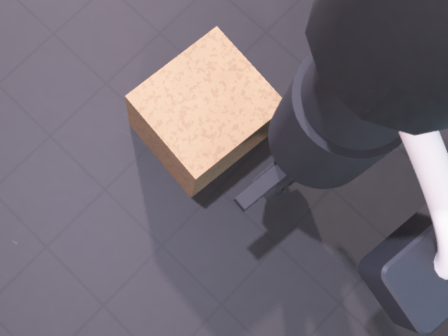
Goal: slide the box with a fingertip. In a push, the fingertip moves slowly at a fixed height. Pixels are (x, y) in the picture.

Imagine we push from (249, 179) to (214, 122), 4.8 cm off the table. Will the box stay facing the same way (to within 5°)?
Yes
